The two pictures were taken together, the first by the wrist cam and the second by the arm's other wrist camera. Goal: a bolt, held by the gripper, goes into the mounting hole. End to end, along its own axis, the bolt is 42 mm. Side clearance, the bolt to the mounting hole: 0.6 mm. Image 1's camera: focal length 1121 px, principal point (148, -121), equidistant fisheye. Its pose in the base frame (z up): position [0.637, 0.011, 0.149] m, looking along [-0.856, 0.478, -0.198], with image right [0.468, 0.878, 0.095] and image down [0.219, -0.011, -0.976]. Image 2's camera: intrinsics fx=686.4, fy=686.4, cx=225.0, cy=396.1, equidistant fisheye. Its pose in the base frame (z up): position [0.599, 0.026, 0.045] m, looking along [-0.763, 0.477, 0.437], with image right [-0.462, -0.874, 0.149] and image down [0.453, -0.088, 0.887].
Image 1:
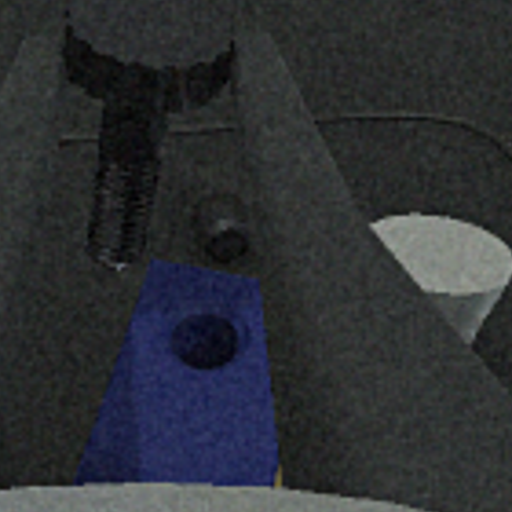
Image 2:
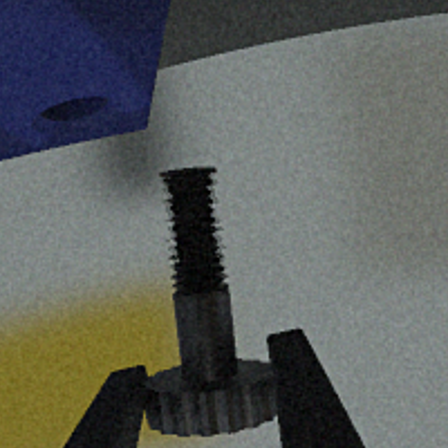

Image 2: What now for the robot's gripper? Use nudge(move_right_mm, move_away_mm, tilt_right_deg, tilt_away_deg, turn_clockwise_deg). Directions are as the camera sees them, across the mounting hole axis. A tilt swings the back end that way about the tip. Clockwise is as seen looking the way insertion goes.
nudge(-15.6, -6.6, 6, -11, 0)
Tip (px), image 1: (114, 250)
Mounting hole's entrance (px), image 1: (205, 335)
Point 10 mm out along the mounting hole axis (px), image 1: (207, 299)
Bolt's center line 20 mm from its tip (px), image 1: (130, 150)
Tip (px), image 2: (187, 169)
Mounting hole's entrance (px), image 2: (76, 116)
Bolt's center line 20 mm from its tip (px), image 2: (200, 288)
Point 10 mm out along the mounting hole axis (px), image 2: (88, 173)
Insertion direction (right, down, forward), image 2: [-0.23, -0.97, -0.07]
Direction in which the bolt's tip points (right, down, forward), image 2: [-0.10, -0.96, -0.26]
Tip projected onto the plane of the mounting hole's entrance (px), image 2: (172, 108)
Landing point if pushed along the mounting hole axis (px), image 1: (115, 291)
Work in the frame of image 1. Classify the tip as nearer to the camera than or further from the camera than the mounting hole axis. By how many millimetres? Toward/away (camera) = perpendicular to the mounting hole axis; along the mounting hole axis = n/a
9 mm further
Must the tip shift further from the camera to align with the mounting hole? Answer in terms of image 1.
No
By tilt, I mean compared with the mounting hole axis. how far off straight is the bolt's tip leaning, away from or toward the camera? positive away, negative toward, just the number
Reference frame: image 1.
-10.4°
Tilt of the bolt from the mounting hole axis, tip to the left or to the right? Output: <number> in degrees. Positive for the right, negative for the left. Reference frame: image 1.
-7.7
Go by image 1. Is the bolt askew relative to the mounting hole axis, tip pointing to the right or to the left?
Left
